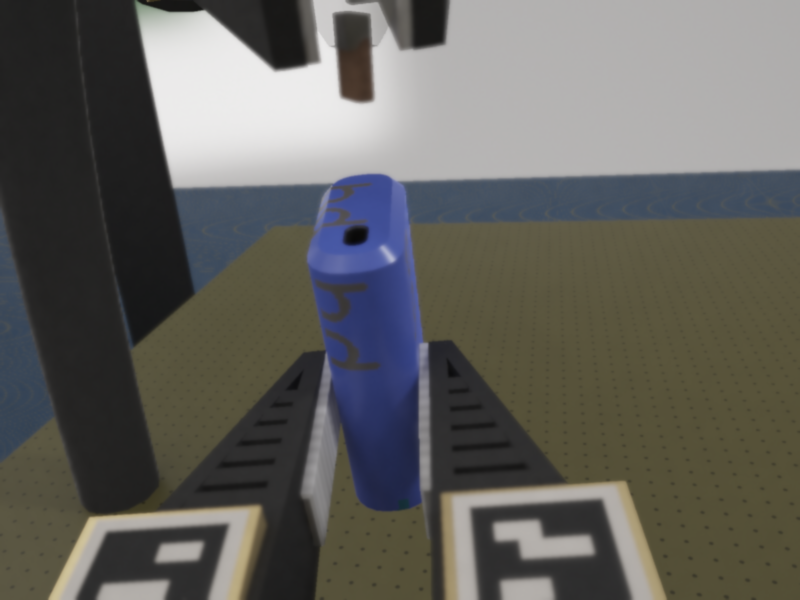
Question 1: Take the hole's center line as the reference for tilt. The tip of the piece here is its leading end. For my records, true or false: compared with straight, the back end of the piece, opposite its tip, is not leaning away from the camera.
False

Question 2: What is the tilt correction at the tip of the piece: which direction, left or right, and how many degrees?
Right, 5°

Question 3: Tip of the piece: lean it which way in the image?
Right

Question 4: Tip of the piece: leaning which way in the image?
Left

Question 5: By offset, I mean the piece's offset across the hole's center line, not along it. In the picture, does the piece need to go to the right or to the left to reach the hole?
It needs to go to the left.

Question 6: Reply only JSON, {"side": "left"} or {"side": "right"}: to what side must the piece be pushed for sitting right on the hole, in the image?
{"side": "left"}

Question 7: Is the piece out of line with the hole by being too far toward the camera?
Yes
